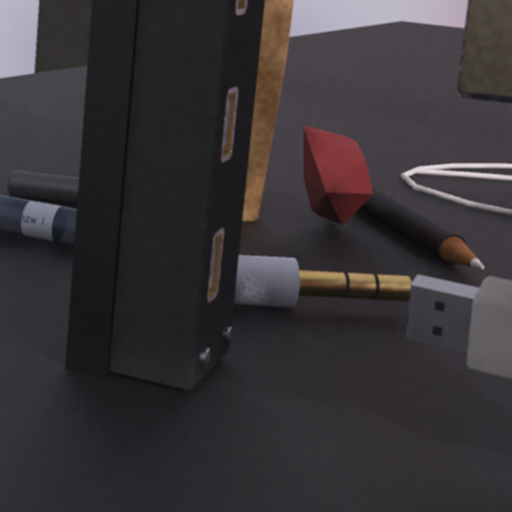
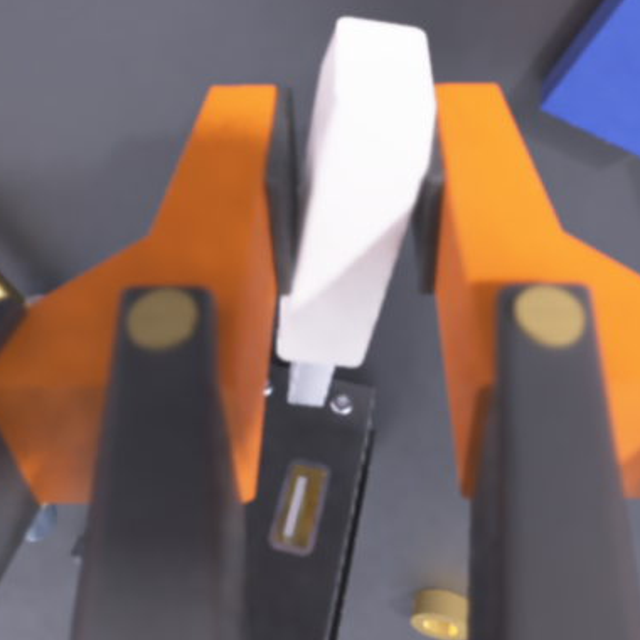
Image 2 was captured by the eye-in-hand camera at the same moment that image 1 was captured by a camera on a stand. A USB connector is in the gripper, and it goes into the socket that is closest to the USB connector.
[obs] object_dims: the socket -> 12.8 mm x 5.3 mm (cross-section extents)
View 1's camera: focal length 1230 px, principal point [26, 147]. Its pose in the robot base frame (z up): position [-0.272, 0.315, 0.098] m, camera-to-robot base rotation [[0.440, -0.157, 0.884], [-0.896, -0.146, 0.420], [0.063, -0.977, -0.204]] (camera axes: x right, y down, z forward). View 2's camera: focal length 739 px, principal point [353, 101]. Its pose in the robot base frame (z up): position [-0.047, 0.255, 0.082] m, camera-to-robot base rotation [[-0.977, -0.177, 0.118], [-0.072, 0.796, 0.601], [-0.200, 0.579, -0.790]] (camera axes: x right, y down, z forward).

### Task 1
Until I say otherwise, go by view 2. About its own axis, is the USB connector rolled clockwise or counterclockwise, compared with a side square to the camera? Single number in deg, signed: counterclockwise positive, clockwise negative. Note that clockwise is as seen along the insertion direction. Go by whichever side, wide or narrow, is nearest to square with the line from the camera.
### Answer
10
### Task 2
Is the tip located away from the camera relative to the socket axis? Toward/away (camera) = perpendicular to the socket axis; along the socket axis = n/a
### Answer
yes
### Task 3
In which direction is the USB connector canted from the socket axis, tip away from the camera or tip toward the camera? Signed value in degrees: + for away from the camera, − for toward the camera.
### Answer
1
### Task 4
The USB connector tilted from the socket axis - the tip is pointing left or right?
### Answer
left
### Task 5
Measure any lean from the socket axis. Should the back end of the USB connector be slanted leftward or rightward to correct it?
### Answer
It should be slanted leftward.
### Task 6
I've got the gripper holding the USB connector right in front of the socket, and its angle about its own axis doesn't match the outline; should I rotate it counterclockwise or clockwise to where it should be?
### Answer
Rotate it 12° clockwise.
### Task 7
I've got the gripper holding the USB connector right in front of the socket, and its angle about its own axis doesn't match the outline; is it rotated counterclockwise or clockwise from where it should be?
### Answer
It's rotated 12° counterclockwise from where it should be.
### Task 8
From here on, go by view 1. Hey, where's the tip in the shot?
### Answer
[411, 306]
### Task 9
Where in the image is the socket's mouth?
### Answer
[215, 265]
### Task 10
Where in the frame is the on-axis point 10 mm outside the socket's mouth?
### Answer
[263, 274]
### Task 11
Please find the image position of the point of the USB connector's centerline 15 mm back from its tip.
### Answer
[492, 325]
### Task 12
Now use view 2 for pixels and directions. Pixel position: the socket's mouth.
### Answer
[300, 504]
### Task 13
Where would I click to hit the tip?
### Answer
[307, 363]
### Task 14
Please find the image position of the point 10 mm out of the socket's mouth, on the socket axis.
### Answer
[302, 475]
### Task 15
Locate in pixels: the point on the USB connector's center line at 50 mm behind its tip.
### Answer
[382, 66]
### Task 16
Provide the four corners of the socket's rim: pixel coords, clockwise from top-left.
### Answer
[295, 463], [324, 470], [306, 549], [274, 541]
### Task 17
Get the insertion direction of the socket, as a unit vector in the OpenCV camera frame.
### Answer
[-0.07, 0.80, 0.60]
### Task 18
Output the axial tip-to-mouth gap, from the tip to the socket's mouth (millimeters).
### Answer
39 mm
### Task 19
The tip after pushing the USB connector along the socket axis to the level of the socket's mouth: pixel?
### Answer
[299, 499]
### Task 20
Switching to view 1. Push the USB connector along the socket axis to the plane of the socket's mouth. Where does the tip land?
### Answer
[215, 268]
